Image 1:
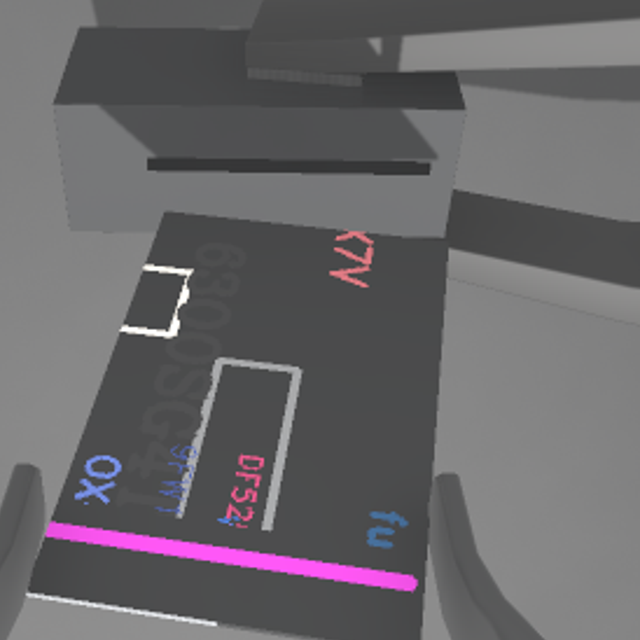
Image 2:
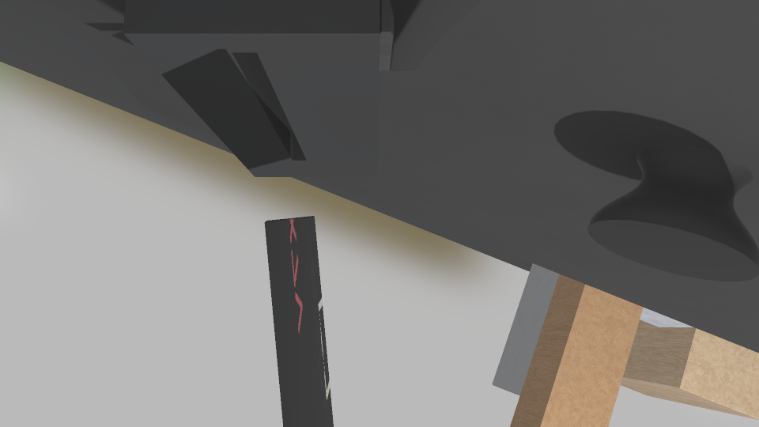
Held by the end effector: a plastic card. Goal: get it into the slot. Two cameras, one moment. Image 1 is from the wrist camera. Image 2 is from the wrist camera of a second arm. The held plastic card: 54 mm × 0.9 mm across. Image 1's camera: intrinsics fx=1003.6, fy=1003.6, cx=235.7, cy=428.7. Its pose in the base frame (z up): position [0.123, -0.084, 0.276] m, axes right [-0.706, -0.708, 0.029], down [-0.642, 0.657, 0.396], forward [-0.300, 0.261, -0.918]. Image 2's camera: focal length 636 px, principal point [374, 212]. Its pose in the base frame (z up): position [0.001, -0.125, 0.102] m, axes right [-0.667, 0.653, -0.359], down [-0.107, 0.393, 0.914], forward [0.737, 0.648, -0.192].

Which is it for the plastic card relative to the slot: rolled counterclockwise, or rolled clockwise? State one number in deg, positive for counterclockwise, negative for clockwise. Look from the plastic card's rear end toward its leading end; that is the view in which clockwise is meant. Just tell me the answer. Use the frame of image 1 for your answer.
0
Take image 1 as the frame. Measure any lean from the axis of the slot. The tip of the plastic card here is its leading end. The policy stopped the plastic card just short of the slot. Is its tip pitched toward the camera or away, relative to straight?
Its tip is pitched toward the camera.
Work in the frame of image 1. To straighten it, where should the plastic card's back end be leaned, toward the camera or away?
It should be leaned toward the camera.
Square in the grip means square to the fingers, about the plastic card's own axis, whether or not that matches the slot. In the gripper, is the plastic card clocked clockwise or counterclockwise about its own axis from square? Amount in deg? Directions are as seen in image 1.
0 degrees
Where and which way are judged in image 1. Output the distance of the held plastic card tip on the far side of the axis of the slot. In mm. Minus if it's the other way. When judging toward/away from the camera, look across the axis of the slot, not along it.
3.6
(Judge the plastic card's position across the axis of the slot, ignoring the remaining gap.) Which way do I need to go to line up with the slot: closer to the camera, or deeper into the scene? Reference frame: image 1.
Closer to the camera.
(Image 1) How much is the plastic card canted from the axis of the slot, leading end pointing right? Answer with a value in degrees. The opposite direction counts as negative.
9
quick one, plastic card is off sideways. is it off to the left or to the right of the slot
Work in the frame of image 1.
to the right
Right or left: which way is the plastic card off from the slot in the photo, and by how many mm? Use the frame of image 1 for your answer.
Right, 2.8 mm
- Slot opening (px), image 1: [288, 166]
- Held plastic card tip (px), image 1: [304, 227]
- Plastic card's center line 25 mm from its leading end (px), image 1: [284, 317]
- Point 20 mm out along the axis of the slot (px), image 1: [289, 222]
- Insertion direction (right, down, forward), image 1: [0.03, -0.70, 0.71]
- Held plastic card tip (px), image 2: [296, 217]
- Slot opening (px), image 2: [279, 120]
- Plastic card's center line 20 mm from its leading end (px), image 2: [308, 346]
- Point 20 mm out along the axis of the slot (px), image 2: [276, 243]
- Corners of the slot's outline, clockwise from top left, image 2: [231, 52], [256, 52], [306, 160], [292, 160]
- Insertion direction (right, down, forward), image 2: [0.00, -0.99, 0.15]
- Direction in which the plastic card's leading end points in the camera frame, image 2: [-0.09, -1.00, 0.00]
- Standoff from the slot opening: 16.3 mm
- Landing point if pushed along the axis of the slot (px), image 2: [298, 115]
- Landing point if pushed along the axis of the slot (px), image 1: [302, 182]
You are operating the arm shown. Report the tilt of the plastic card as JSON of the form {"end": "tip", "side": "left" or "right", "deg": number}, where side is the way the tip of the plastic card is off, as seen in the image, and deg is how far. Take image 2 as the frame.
{"end": "tip", "side": "left", "deg": 6}
